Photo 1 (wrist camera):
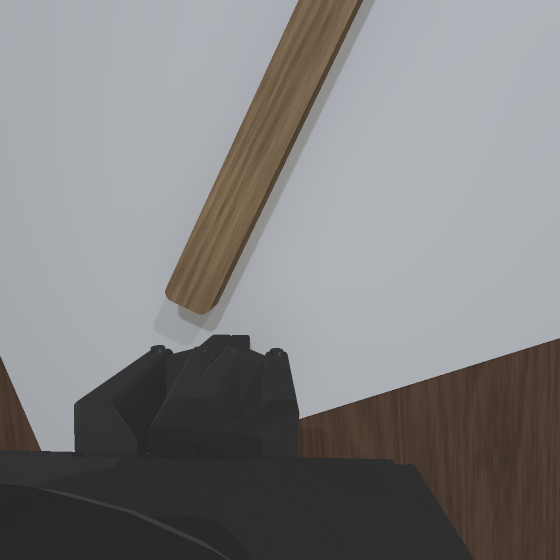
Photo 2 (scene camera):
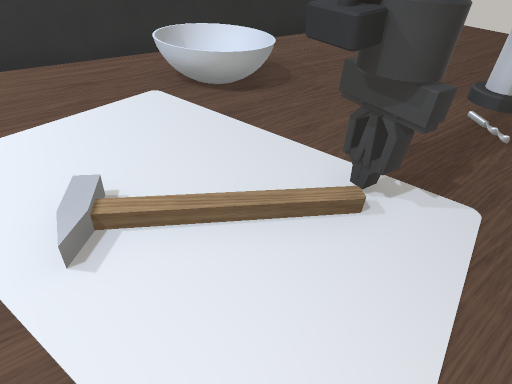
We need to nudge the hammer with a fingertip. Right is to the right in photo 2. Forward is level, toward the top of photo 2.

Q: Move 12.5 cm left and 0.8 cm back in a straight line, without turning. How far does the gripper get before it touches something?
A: All the way
